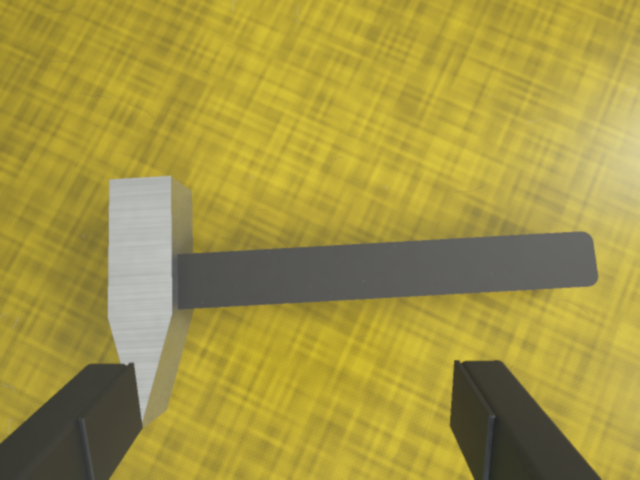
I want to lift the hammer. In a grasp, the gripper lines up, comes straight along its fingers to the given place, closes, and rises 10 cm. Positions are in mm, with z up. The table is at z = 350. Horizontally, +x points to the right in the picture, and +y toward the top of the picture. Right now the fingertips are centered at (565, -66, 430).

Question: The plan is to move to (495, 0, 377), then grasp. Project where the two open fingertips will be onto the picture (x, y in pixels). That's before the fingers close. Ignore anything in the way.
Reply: (50, 215) and (254, 213)

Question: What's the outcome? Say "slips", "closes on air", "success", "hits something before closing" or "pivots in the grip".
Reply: success
